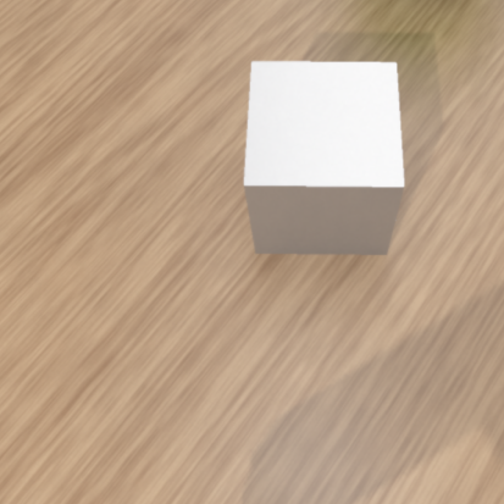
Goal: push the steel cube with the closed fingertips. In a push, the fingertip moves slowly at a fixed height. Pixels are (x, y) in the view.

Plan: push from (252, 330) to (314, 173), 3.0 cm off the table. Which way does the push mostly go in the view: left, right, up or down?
up

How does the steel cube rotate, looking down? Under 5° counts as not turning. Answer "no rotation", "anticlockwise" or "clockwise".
no rotation
